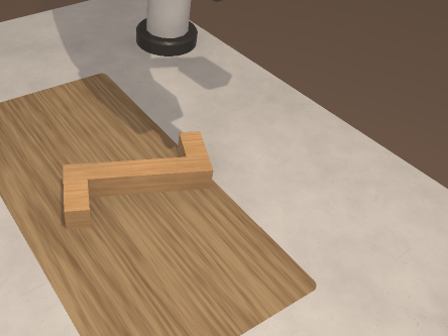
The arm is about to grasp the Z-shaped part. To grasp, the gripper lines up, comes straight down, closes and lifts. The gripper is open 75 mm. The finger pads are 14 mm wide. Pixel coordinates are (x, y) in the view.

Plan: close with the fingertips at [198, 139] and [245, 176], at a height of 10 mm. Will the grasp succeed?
No
